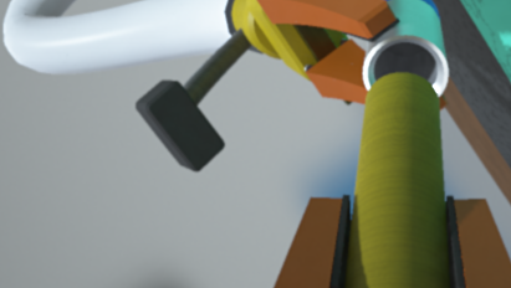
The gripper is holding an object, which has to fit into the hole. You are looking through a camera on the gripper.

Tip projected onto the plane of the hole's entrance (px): [402, 64]
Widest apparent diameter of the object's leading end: 74 px
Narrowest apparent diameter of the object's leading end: 59 px
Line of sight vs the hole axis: 26°
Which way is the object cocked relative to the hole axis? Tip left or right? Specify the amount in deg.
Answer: 1° right
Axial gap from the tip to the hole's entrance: 26.3 mm
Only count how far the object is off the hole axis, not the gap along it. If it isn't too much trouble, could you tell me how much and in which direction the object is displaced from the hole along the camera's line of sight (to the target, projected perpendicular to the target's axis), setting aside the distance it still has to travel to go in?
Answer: 3.6 mm toward the camera
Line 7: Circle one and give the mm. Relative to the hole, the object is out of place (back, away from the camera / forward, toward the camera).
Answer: Forward, toward the camera, 3.6 mm
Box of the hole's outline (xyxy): [373, 44, 437, 102]
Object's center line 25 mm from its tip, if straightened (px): [402, 152]
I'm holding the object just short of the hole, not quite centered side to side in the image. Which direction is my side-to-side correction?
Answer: Rightward.
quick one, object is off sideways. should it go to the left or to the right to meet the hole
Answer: to the right
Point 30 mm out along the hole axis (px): [406, 120]
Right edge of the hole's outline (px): [438, 74]
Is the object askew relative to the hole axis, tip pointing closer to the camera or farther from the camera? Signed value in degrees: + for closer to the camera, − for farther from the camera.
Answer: 7
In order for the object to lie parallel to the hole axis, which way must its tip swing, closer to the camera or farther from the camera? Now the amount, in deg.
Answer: 7° farther
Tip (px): [402, 103]
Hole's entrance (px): [405, 74]
